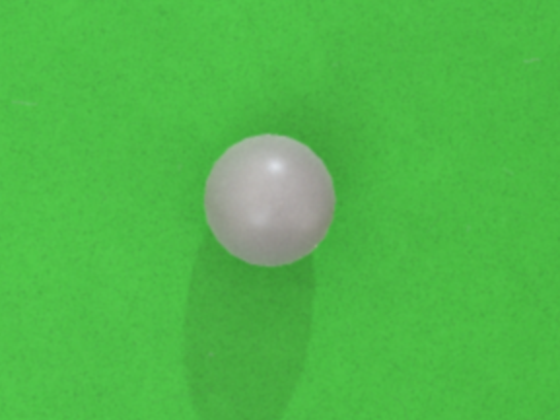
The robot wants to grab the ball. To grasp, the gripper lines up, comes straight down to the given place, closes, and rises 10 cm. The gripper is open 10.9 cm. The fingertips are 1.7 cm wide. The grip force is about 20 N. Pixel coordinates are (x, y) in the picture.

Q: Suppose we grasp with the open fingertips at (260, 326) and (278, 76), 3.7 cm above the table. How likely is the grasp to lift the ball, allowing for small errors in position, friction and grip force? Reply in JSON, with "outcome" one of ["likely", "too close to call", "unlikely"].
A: {"outcome": "too close to call"}
